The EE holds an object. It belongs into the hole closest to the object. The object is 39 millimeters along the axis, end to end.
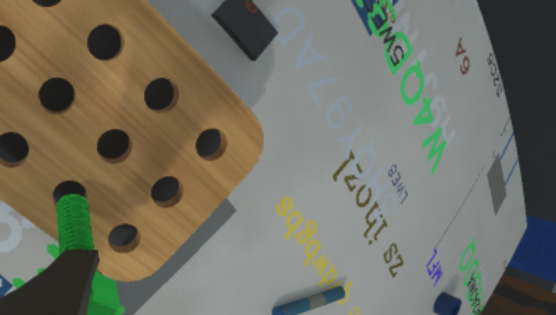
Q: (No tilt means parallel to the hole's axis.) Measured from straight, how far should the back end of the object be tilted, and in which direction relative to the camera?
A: 23°, toward the camera
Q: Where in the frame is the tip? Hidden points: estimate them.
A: (72, 205)
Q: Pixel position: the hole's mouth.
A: (69, 196)
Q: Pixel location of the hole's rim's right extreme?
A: (87, 194)
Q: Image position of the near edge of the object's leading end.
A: (70, 193)
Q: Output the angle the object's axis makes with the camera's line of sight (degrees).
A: 44
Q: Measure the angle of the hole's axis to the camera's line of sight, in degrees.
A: 21
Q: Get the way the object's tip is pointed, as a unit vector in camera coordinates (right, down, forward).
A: [-0.24, -0.66, 0.71]
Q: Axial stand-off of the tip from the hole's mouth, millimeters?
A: 7 mm
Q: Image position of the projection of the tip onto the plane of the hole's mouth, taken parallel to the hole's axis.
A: (71, 196)
